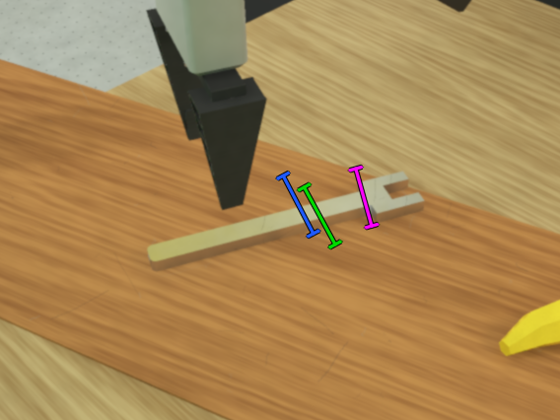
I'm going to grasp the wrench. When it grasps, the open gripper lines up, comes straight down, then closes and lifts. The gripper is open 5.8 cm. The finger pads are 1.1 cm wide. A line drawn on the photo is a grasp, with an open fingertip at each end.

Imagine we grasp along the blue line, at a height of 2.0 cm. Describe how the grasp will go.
The fingers miss it, and close on air.
